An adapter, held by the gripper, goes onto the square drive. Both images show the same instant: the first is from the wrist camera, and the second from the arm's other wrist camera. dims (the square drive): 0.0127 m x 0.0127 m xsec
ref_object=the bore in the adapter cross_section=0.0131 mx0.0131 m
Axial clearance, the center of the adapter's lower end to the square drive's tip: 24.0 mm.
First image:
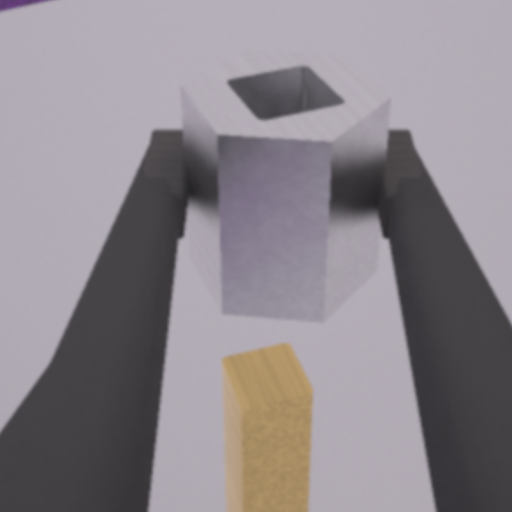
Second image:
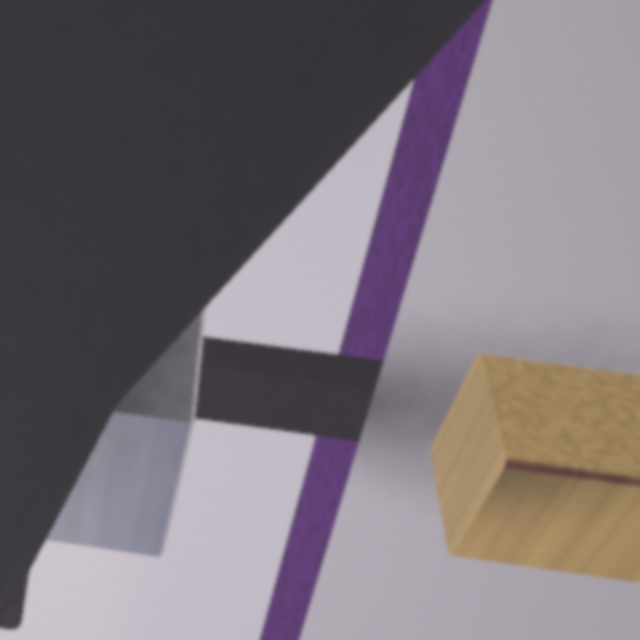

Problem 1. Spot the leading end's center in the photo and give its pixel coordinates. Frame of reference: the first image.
(281, 264)

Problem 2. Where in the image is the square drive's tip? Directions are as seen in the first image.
(266, 374)

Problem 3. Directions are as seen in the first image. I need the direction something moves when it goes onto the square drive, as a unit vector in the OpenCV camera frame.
[0.00, 0.87, 0.50]

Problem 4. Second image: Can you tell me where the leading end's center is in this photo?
(181, 388)

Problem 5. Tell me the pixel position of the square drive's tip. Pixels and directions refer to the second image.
(464, 454)

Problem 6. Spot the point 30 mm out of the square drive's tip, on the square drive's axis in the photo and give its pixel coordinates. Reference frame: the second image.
(108, 405)

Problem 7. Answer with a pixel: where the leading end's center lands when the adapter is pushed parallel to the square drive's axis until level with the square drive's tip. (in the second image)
(466, 427)

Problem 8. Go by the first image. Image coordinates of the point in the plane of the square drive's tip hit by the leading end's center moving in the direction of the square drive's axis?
(280, 377)

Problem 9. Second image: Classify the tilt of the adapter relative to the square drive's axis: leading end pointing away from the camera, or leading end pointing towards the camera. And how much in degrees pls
0°

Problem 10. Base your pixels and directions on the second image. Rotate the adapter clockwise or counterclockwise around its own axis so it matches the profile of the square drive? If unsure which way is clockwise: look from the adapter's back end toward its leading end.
Clockwise

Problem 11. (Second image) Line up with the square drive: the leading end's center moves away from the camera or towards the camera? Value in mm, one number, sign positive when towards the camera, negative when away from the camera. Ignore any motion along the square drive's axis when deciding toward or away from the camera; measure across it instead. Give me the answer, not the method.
0.5

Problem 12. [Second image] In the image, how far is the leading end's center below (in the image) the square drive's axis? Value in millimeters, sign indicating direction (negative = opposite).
-2.3

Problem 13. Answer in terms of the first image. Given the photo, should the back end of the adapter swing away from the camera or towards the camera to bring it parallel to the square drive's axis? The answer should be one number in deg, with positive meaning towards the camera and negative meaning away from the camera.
0
